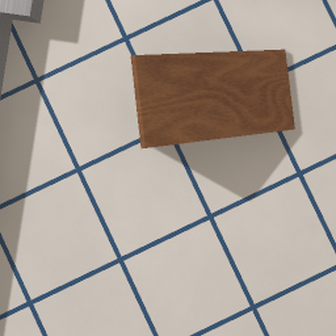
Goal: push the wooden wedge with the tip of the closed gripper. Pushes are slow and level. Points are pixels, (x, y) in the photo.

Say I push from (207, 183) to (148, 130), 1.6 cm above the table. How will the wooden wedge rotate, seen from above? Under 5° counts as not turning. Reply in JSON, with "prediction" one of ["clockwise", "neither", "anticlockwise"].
{"prediction": "clockwise"}
